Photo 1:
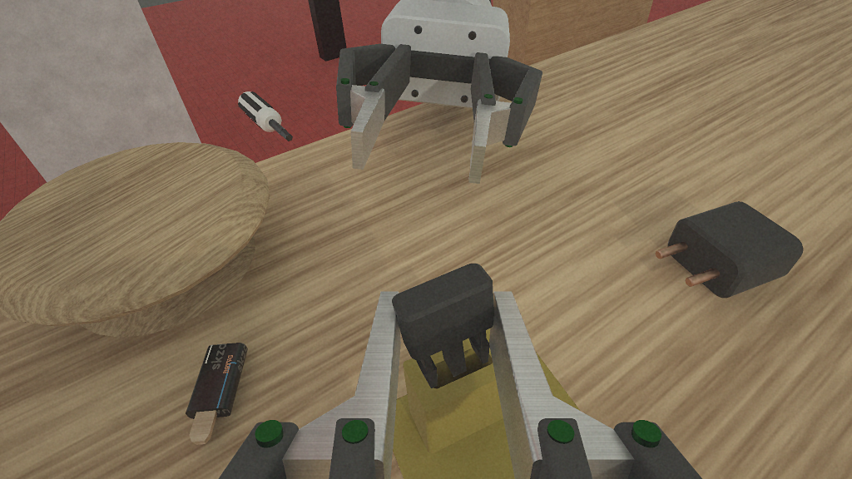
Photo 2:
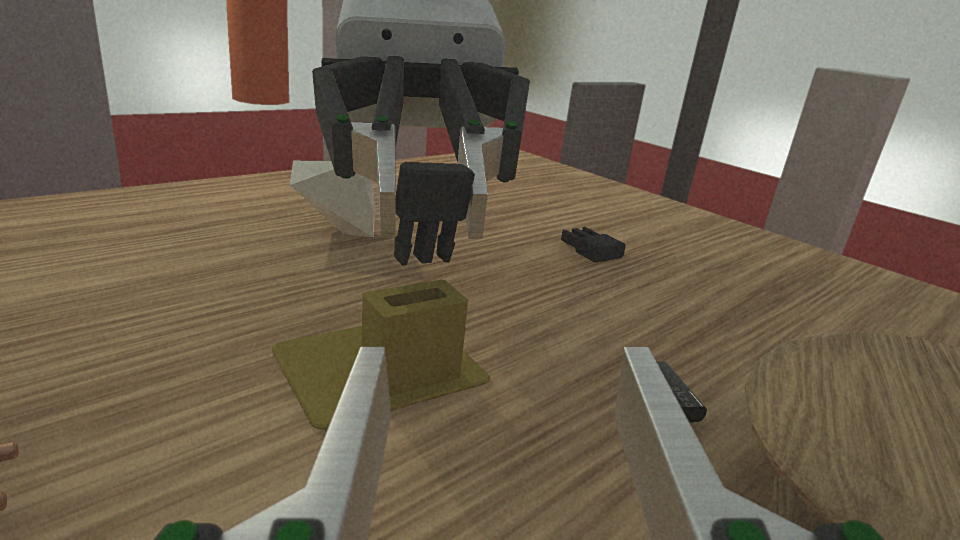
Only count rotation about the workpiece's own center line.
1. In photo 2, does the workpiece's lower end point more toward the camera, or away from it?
Away
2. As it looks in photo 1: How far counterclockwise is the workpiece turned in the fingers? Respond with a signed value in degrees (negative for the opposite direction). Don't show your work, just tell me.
23.6
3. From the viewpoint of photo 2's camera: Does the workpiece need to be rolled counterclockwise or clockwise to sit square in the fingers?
Clockwise
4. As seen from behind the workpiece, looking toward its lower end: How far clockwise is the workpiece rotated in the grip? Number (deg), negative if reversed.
-23.6
